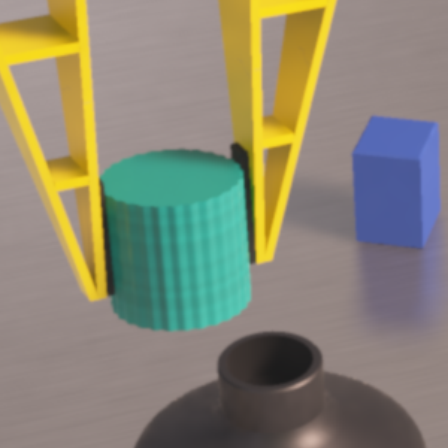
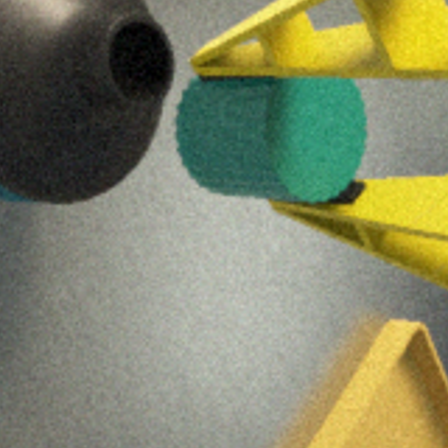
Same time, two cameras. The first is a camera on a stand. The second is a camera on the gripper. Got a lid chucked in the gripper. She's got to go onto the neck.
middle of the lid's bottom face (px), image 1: (181, 299)
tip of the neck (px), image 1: (269, 360)
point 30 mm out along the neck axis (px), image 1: (259, 231)
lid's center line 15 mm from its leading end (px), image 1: (174, 227)
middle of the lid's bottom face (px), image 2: (227, 128)
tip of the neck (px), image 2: (140, 62)
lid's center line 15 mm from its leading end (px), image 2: (279, 128)
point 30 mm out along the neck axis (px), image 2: (248, 48)
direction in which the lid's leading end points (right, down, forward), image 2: [-0.62, 0.02, 0.79]
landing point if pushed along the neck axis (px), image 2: (166, 131)
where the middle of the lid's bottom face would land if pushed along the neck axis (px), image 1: (189, 374)
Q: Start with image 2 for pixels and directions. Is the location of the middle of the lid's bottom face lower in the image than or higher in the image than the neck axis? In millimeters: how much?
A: 15.1 mm lower
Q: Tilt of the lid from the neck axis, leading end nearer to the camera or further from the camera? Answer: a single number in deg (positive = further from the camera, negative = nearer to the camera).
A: 7
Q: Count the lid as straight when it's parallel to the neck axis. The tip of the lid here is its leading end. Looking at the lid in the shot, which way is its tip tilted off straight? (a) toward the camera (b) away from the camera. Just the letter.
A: b
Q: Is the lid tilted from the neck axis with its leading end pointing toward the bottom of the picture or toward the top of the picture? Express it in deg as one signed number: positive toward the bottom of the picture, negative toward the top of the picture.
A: -1
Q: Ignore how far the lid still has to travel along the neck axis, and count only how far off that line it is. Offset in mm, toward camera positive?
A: -5.9 mm
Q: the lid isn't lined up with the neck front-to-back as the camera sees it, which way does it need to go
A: forward, toward the camera
